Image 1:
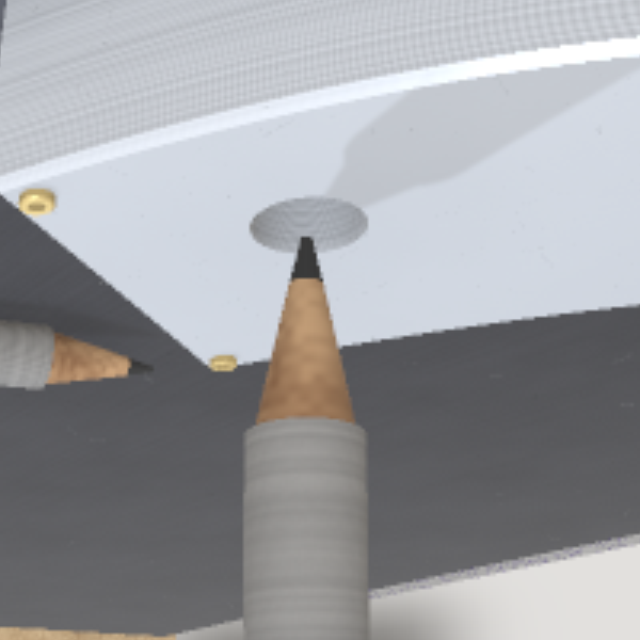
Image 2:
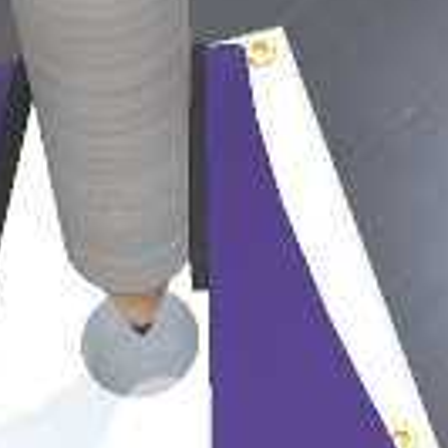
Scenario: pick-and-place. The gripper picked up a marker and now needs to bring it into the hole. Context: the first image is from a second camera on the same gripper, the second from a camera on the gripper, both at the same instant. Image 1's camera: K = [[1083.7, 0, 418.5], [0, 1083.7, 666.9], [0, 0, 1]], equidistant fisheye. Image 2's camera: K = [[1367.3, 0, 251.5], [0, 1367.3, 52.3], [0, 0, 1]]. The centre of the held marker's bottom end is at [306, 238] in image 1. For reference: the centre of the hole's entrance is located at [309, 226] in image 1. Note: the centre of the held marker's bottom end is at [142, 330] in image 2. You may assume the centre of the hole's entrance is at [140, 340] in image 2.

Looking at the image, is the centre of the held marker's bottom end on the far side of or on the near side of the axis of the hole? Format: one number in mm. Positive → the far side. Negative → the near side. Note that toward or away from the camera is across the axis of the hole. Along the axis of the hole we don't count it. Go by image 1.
1

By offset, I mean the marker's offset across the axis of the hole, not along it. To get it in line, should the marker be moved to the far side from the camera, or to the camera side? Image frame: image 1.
To the camera side, 1 mm.

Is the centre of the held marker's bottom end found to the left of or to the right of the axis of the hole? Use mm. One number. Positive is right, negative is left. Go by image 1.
0

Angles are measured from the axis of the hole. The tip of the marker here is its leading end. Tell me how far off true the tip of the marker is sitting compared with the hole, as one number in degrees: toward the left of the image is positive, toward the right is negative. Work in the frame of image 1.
-3°
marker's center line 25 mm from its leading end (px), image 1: [305, 390]
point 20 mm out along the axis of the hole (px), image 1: [314, 344]
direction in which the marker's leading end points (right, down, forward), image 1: [-0.02, -1.00, 0.08]
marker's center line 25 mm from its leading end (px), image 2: [133, 255]
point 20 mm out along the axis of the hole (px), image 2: [125, 286]
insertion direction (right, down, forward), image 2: [0.03, 0.55, 0.83]
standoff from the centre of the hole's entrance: 2 mm
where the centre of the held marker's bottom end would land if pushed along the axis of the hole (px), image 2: [143, 334]
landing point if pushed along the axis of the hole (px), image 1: [306, 229]
